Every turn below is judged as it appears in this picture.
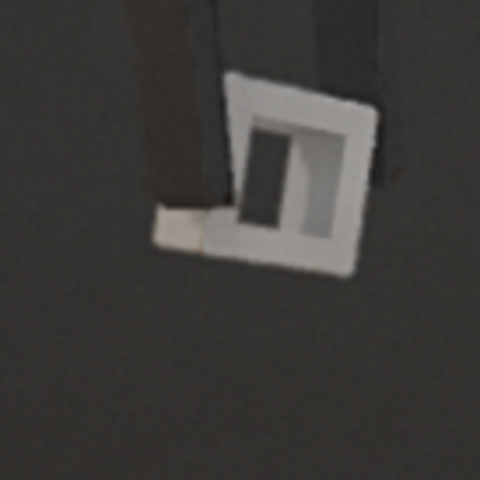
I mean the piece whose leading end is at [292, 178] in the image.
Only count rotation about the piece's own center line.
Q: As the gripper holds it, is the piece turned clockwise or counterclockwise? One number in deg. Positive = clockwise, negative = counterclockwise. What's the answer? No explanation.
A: +15
